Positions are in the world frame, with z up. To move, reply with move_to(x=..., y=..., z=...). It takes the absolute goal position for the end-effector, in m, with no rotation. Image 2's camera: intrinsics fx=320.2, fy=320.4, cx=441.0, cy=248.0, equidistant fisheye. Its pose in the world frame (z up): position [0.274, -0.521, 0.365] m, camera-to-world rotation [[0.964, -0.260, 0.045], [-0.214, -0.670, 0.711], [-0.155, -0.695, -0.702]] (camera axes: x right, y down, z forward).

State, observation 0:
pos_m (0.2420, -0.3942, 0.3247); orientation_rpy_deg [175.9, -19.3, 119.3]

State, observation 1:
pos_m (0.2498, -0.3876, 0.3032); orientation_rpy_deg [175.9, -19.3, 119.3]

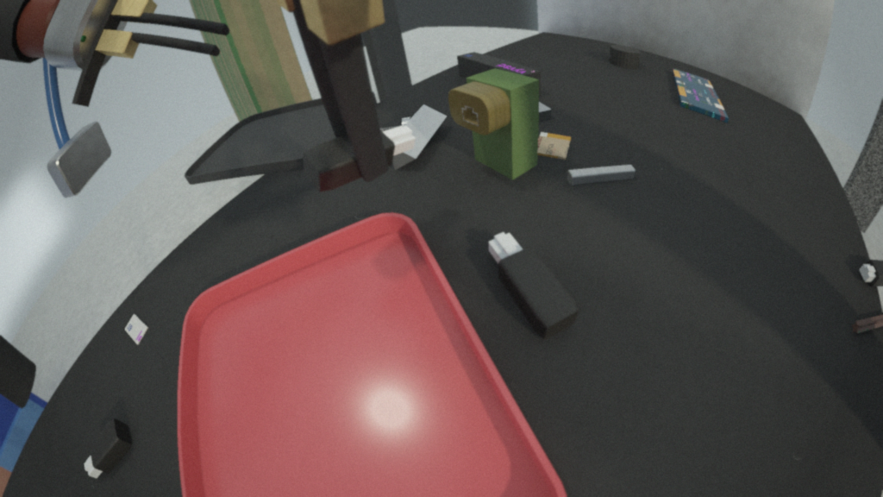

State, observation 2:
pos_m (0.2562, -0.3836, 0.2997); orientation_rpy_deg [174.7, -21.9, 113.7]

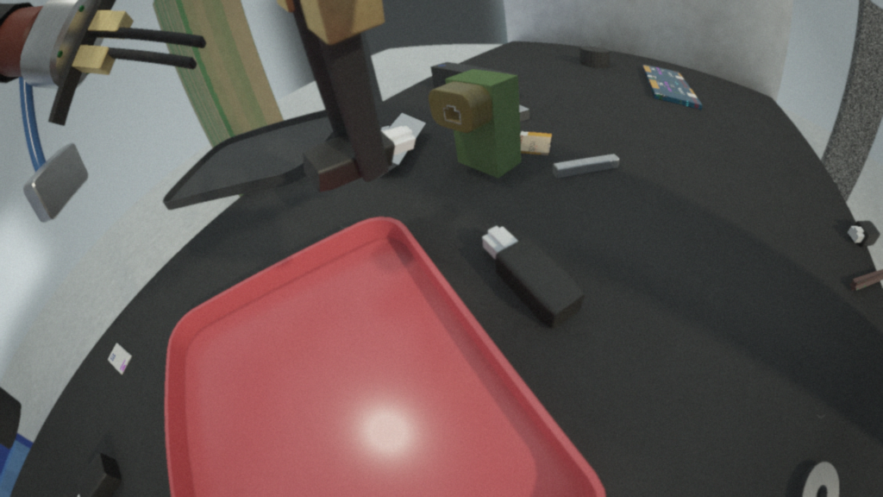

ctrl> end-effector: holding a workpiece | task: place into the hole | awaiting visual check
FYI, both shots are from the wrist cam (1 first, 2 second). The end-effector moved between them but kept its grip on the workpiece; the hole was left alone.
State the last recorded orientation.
[174.7, -21.9, 113.7]

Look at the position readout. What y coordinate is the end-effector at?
-0.3836

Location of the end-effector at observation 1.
(0.2498, -0.3876, 0.3032)
